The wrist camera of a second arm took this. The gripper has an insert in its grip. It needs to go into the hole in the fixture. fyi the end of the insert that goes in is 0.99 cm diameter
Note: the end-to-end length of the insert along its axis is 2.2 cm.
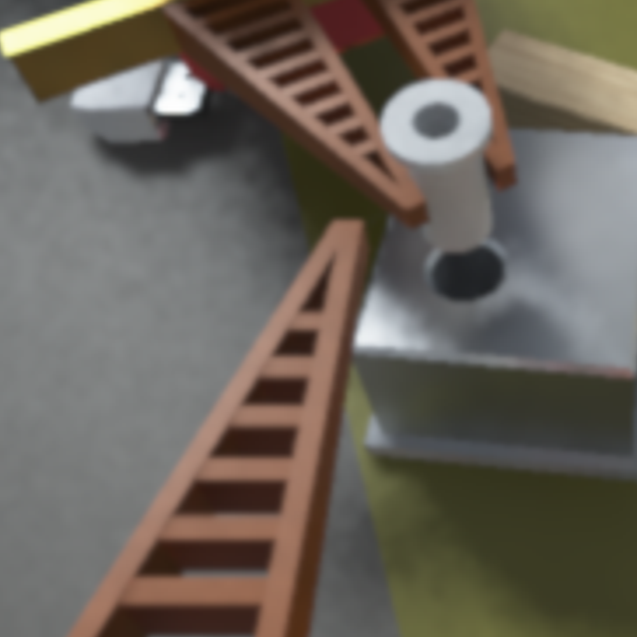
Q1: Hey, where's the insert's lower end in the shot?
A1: [457, 223]

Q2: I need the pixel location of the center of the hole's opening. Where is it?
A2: [467, 267]

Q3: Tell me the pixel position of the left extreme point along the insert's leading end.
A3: [422, 230]

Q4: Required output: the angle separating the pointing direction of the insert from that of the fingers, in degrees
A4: 94.3°

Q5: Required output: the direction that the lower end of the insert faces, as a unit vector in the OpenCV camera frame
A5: [0.02, 0.53, 0.84]

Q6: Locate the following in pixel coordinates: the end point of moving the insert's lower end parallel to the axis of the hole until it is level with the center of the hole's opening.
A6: [465, 266]

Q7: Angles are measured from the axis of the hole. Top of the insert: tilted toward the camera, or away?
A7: Toward

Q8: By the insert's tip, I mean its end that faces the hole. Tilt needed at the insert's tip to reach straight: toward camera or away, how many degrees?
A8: Toward, 4.6°

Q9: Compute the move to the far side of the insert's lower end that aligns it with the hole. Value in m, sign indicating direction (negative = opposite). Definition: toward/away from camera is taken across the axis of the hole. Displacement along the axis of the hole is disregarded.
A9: -0.0004
